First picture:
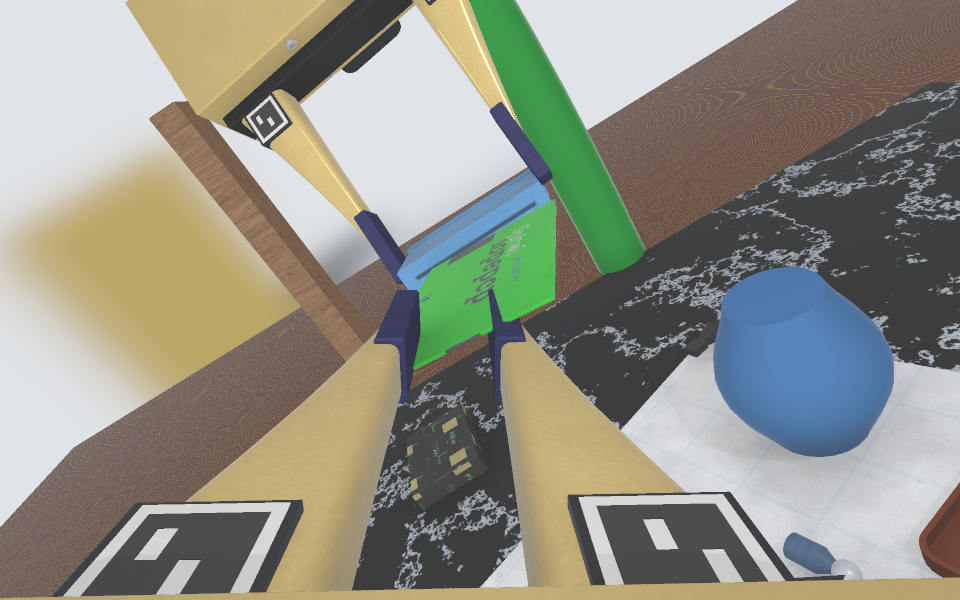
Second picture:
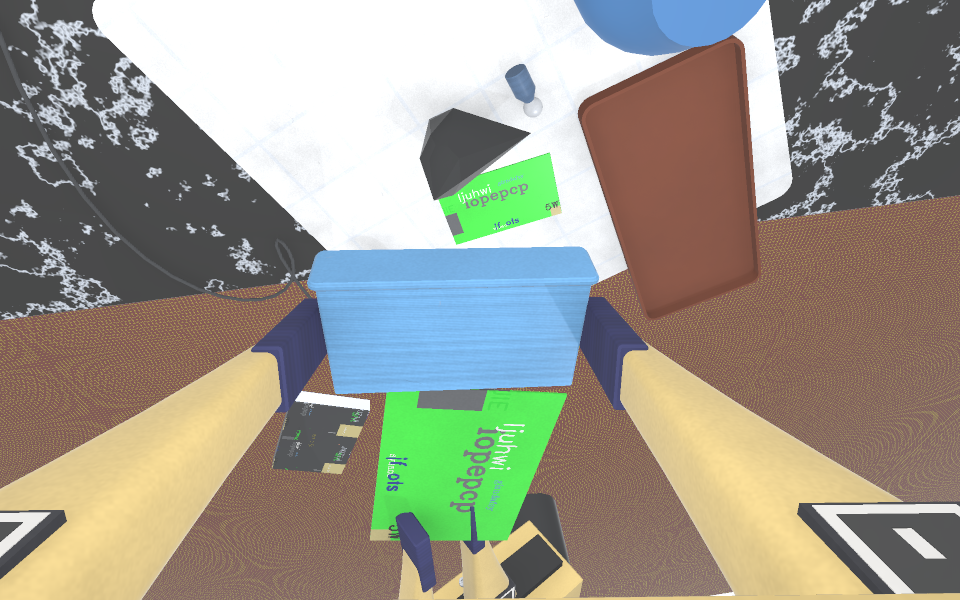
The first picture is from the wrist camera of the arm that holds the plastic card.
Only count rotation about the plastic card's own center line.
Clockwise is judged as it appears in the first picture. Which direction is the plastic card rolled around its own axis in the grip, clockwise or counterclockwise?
Counterclockwise
